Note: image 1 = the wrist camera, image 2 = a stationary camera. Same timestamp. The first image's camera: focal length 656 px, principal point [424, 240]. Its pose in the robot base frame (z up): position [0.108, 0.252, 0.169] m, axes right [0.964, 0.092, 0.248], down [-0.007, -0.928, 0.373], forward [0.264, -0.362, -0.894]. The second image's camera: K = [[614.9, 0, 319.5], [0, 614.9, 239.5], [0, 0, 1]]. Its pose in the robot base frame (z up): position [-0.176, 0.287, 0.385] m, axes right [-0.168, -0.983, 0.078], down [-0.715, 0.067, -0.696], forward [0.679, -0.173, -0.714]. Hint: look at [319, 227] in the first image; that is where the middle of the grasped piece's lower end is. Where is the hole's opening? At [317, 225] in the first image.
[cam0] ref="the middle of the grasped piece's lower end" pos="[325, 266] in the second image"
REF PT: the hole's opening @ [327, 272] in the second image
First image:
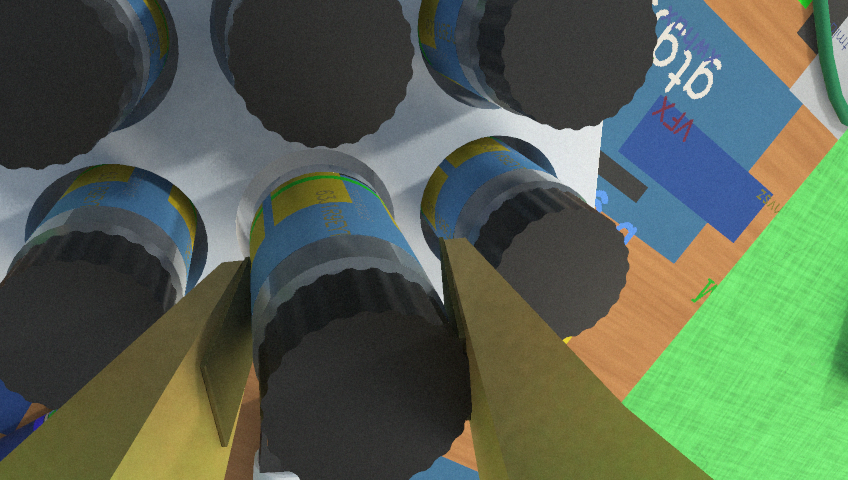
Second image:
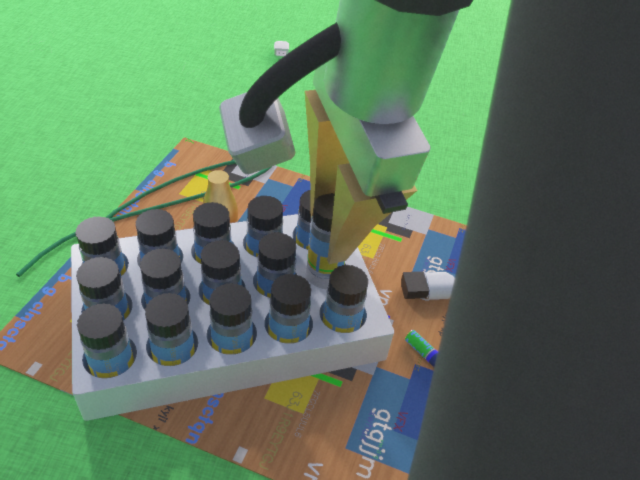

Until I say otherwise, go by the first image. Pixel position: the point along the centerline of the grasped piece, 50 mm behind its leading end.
[356, 354]
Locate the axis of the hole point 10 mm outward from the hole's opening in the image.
[322, 243]
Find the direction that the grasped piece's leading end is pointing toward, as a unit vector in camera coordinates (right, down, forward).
[-0.25, -0.37, 0.89]
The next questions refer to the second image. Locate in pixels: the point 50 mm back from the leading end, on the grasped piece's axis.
[331, 218]
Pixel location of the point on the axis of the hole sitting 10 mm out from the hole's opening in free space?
[328, 263]
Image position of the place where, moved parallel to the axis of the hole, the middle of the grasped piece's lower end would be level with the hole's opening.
[324, 272]
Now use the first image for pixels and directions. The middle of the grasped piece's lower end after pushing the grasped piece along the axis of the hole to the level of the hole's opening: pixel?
[315, 215]
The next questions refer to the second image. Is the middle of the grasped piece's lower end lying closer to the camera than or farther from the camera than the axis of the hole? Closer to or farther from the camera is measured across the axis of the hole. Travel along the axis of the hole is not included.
Closer
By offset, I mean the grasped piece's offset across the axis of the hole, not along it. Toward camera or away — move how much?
1.1 mm away from the camera.
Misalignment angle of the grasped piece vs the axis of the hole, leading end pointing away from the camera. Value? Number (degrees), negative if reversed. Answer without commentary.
0
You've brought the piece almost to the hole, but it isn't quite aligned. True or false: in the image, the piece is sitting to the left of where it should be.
True
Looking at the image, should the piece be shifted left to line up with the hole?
No
